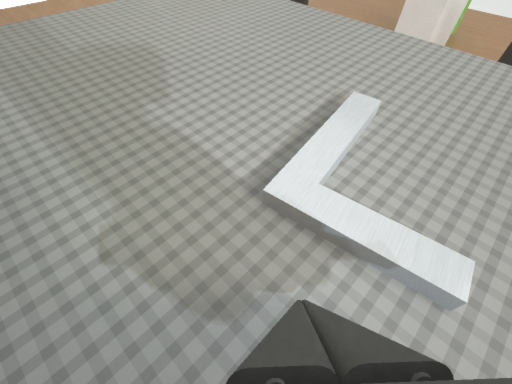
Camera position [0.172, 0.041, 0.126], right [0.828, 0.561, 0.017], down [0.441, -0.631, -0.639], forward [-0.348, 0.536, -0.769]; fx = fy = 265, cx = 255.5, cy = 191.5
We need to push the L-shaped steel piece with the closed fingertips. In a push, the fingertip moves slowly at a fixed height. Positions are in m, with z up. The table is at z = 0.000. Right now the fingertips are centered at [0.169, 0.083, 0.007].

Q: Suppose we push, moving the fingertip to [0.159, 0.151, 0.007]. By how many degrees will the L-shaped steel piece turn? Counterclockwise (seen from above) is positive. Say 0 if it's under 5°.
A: 0

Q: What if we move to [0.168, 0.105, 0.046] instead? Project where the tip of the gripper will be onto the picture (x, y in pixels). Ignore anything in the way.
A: [340, 217]

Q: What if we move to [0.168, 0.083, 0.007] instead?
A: [297, 301]

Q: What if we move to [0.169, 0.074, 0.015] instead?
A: [292, 318]

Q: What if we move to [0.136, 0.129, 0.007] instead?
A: [286, 201]
